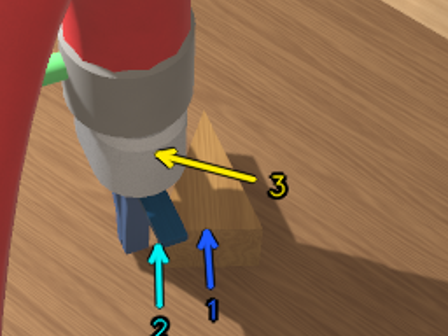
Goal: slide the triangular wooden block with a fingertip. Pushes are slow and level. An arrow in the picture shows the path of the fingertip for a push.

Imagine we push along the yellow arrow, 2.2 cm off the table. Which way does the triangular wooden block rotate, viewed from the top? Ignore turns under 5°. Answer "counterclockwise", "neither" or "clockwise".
counterclockwise
